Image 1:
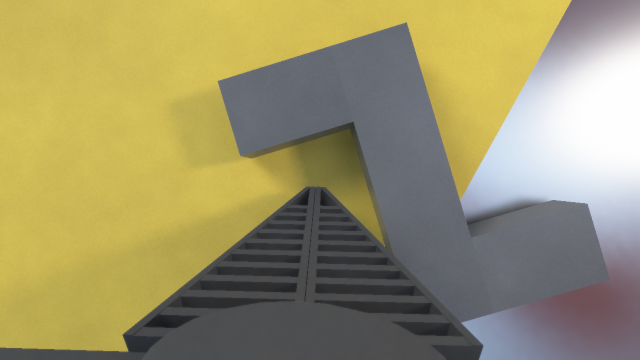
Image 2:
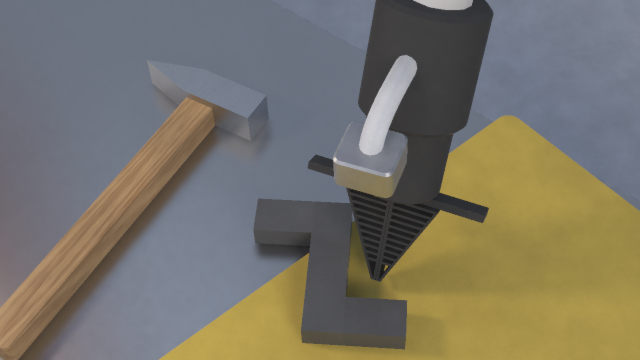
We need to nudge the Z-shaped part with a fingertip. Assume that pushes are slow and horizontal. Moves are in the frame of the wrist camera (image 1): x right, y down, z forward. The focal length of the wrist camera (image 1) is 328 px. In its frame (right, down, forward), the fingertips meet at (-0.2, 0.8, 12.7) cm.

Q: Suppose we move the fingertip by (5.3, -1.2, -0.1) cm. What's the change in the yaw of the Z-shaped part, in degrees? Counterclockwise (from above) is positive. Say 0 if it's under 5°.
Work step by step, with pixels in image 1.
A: The push goes from (315, 201) to (454, 170).
In image 1, it goes mostly right.
The center of mass is at (406, 179).
The push's line passes through the center of mass.
Pushing right, through the center of mass, slides it with almost no turn.
Answer: 0

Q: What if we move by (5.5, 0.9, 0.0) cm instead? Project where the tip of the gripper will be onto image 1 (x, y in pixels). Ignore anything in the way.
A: (458, 224)
